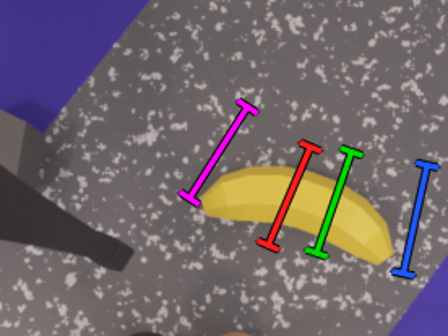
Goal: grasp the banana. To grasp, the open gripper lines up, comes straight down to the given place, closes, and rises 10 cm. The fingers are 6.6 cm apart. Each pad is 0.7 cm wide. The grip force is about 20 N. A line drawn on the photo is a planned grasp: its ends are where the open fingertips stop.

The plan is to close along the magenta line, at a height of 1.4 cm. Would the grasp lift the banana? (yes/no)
no
